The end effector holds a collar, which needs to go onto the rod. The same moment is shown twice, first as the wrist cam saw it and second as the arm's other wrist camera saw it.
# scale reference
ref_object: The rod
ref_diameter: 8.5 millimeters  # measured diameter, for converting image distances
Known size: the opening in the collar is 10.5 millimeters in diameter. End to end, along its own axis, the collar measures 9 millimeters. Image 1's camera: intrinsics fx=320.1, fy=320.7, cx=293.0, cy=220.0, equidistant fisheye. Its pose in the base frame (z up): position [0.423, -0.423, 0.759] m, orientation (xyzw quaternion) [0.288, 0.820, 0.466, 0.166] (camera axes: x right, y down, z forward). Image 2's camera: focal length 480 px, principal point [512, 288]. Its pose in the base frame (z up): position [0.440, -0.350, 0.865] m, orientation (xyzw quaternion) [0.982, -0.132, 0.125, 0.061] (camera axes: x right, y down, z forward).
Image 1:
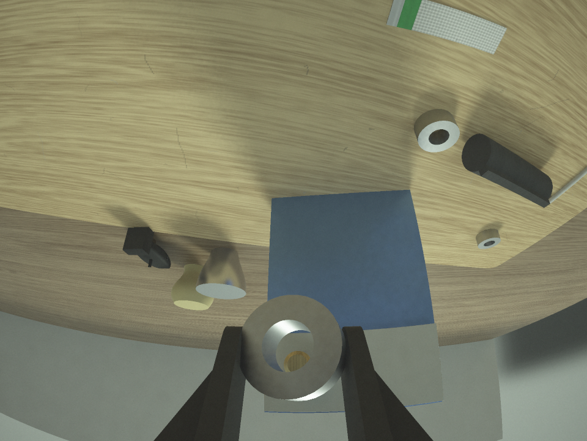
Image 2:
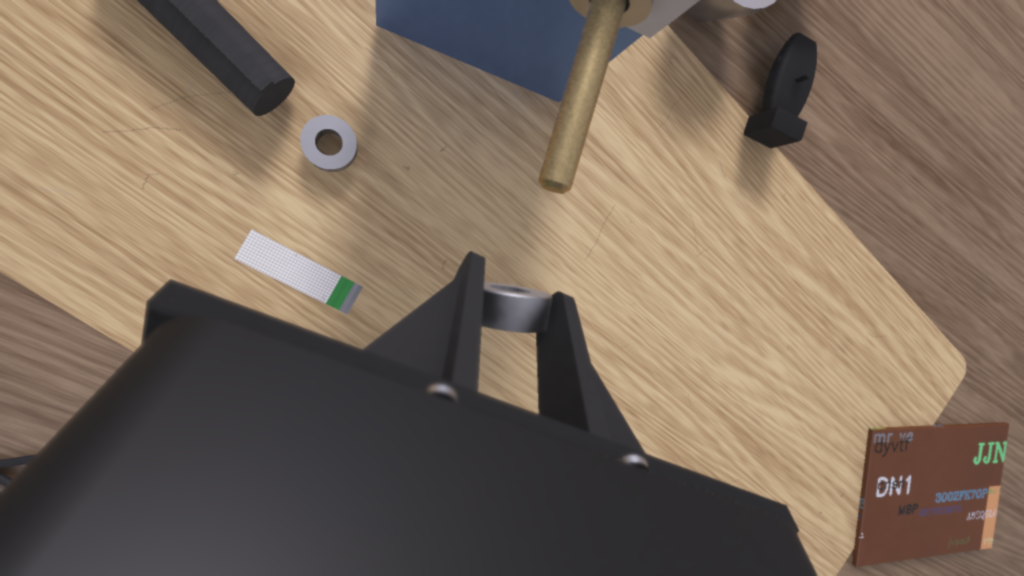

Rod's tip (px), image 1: [297, 364]
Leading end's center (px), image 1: [298, 353]
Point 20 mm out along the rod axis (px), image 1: [287, 357]
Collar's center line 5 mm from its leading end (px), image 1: [292, 348]
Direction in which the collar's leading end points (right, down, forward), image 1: [0.28, 0.54, 0.80]
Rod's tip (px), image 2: [553, 189]
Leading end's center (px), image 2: [509, 288]
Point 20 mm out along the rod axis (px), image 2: [530, 267]
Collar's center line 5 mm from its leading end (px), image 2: [506, 308]
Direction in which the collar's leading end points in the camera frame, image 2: [0.15, -0.98, -0.11]
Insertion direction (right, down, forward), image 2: [0.28, -0.96, -0.01]
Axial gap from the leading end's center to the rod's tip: 26.6 mm
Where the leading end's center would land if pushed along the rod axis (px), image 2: [540, 185]
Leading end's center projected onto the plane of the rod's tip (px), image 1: [308, 363]
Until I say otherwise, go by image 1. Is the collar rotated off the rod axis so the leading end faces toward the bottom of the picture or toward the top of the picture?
Down
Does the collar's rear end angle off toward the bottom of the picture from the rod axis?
No
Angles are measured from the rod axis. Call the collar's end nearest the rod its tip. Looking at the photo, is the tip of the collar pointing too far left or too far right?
It's pointing too far right.
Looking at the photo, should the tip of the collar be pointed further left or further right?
It should be pointed further left.
